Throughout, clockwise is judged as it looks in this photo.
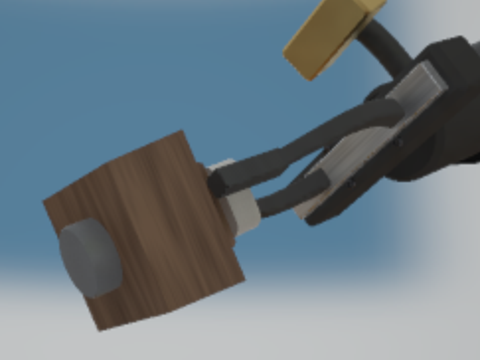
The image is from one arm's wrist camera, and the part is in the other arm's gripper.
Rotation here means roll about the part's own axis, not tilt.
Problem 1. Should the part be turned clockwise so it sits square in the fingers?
No
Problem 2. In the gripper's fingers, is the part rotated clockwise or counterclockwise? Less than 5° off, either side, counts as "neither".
Clockwise
